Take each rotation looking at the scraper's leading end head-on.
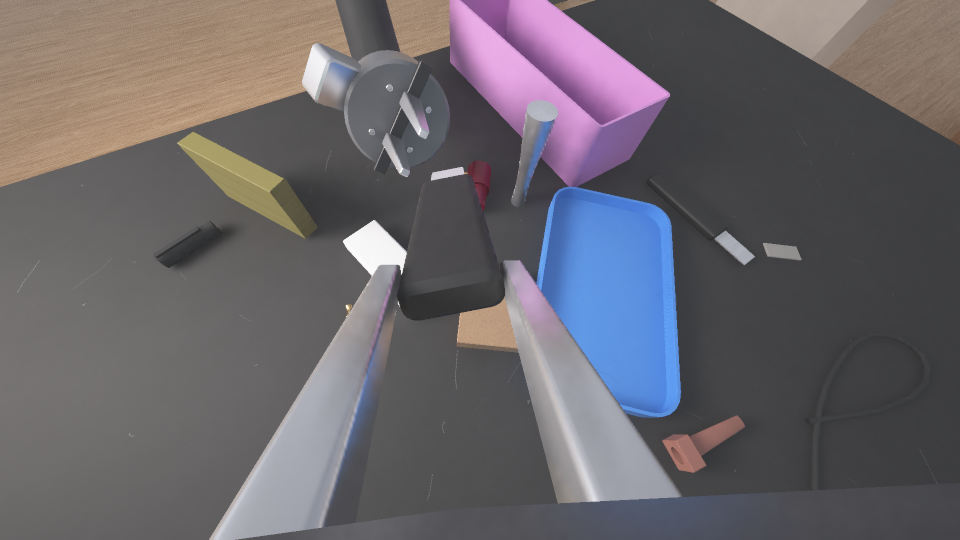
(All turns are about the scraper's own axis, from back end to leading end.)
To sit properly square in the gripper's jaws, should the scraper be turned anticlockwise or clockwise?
anticlockwise
